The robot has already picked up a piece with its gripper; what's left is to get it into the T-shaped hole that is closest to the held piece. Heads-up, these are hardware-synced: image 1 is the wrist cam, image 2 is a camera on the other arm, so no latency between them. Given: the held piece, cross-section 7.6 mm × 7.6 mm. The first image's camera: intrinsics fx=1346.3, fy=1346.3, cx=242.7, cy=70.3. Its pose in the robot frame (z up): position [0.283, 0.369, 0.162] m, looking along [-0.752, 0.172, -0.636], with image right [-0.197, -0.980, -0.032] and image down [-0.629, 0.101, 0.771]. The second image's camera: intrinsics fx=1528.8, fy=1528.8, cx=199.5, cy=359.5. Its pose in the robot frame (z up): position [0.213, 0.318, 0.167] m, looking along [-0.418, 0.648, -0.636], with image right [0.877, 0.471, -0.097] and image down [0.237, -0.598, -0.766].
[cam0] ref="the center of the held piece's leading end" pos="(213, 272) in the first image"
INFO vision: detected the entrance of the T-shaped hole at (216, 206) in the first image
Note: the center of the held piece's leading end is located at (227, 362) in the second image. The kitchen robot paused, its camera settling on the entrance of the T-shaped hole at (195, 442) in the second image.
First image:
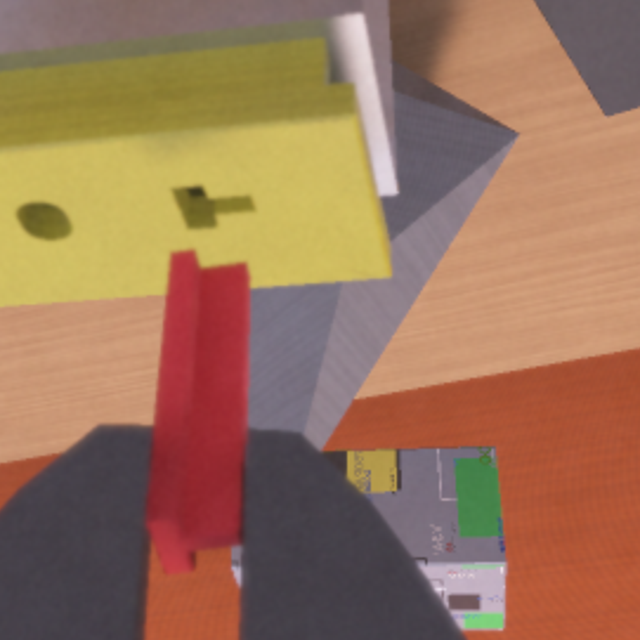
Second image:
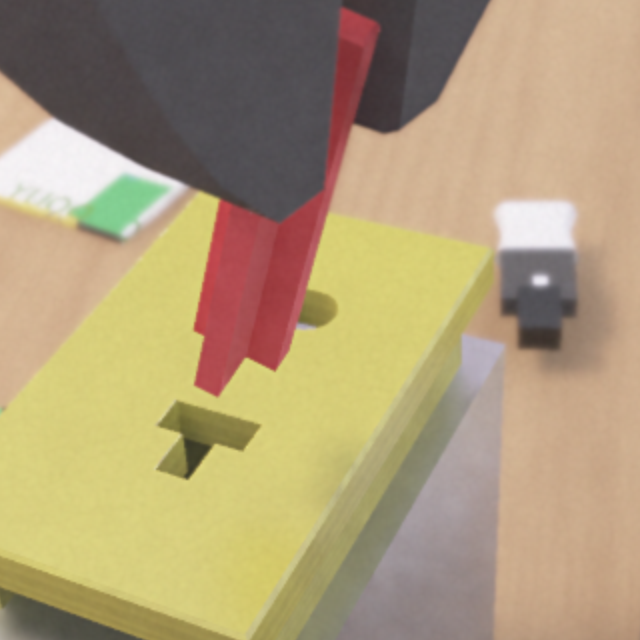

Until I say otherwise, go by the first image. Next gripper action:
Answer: Swing the piece's rear end 17° further from the camera, pivoting on its tip. Shift the piece 5.1 mm further from the camera. Then guide it straight in.

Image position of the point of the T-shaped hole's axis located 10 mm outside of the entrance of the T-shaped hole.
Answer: (212, 283)

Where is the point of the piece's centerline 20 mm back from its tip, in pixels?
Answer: (205, 415)

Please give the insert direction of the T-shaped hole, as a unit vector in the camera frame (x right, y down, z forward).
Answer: [0.03, -0.77, 0.64]

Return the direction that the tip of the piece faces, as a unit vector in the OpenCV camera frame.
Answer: [0.02, -0.55, 0.84]

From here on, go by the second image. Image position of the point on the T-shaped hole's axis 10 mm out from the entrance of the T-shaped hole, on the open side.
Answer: (183, 354)

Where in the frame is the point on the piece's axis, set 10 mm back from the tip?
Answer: (246, 281)

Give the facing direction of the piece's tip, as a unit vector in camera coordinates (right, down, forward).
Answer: [-0.13, 0.62, 0.77]

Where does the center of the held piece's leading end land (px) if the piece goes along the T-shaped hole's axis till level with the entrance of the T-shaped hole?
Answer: (238, 466)

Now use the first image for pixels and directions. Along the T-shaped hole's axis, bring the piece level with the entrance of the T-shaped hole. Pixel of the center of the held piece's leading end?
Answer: (218, 181)

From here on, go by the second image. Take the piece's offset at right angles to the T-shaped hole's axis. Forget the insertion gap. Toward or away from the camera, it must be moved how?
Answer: Away from the camera
